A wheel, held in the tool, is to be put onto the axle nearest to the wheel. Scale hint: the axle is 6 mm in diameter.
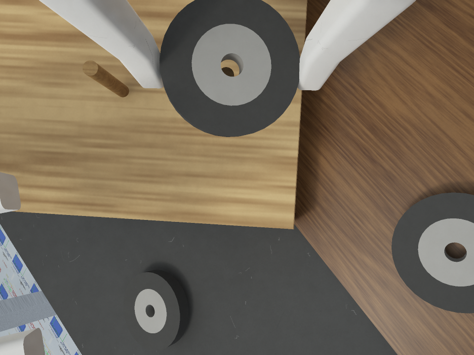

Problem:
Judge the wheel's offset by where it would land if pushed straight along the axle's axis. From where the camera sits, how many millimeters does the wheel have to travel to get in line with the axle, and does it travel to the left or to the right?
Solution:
1.3 mm, to the left

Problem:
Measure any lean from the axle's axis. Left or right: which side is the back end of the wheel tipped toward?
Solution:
Right

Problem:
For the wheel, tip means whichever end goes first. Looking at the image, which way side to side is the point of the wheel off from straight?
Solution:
Left

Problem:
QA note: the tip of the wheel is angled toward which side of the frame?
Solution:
Left

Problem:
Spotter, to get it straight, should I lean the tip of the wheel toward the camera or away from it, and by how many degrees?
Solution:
Toward the camera, 7°

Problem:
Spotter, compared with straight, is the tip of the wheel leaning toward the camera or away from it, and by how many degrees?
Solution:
Away from the camera, 7°
